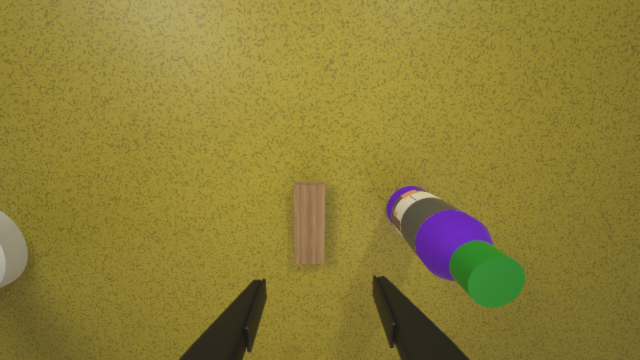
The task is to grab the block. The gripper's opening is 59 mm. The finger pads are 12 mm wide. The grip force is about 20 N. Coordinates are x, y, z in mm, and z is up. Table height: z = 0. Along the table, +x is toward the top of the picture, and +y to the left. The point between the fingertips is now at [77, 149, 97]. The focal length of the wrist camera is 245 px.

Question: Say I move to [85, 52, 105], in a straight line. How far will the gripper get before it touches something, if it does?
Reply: About 33 mm
